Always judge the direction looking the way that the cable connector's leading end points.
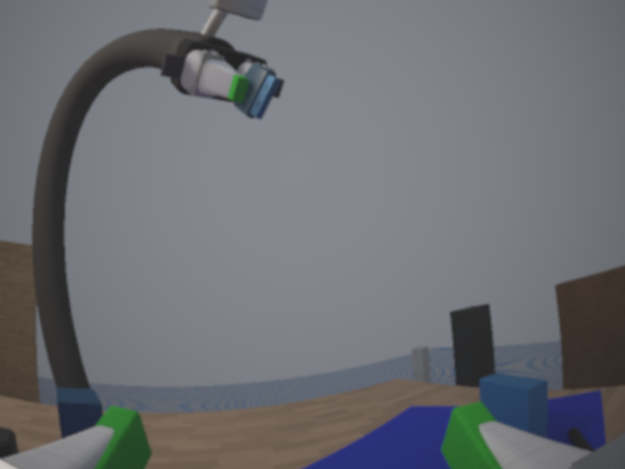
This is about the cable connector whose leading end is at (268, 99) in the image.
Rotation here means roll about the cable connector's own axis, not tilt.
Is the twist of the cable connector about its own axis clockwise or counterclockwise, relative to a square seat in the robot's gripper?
counterclockwise
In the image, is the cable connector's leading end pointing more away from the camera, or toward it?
toward
